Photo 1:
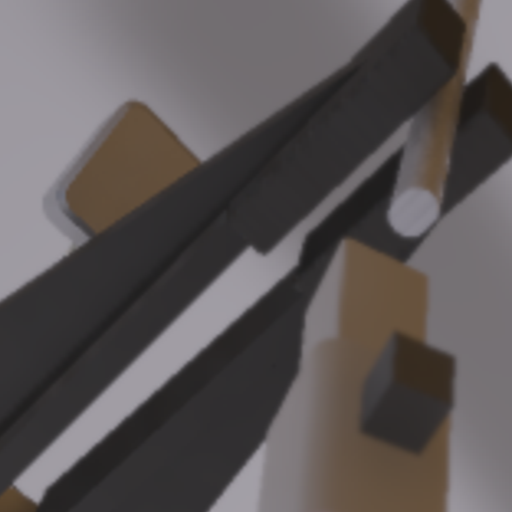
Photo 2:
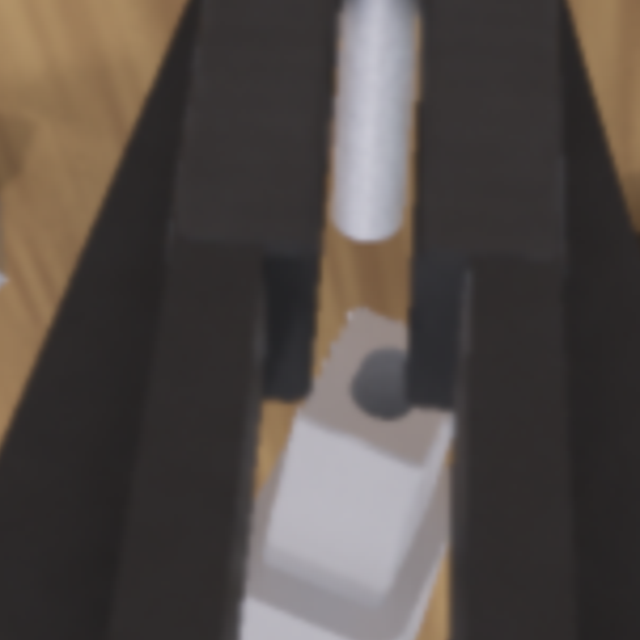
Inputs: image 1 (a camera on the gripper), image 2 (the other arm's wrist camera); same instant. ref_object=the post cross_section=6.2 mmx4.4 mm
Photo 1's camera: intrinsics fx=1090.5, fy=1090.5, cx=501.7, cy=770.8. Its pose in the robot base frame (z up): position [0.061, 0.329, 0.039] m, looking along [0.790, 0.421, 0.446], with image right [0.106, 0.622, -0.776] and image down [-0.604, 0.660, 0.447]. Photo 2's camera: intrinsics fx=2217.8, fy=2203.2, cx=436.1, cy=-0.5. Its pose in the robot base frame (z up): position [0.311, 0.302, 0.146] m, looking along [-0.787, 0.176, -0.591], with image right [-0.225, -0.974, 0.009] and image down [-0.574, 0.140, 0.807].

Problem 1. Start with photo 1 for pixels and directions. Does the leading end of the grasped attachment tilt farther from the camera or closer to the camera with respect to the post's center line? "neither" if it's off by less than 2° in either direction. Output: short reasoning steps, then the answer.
If it were straight, the grasped attachment would be seen about 36° from end-on
It's seen about 40° from end-on
Its tail end leans 40 - 36 = 4° farther from the camera, so its leading end points closer to the camera
So: closer
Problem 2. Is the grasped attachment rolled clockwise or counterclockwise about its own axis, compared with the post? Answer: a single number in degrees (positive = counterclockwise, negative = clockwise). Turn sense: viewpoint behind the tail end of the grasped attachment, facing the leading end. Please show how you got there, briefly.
Across its leading end, its midline runs from [323, 276] to [407, 314]
Matched to the post, that would run from [330, 267] to [401, 321]
So it's rolled about 16° counterclockwise
So: 16
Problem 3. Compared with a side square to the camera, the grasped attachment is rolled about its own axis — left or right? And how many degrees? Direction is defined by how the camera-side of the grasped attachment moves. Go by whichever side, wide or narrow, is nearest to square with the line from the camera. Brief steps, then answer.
Across its leading end, its midline runs from [323, 276] to [407, 314]
Square to the camera, that would run from [320, 288] to [411, 302]
So it's rolled about 20° right
So: right, 20°
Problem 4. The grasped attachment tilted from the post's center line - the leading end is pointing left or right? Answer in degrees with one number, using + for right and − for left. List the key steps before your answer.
Leading end at [366, 295]
20 mm back along its center line: [355, 442]
If it were straight, that would be at [334, 426]
The difference has a component of 24.1 px right
At about 10.86 px/mm, that's 24.1 / 10.86 = 2.2 mm
Its tail end leans asin(2.2 / 20) = 6° that way, so its leading end points left
So: -6
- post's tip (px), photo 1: [413, 212]
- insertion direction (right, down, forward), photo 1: [0.09, -0.84, 0.53]
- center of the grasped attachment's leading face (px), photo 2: [388, 383]
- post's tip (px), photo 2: [368, 204]
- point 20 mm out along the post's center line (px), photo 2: [356, 399]
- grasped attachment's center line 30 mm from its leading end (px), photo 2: [319, 623]
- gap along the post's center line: 15.5 mm
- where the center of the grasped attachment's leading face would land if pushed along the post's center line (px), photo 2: [400, 229]
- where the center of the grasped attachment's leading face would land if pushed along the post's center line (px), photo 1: [388, 209]
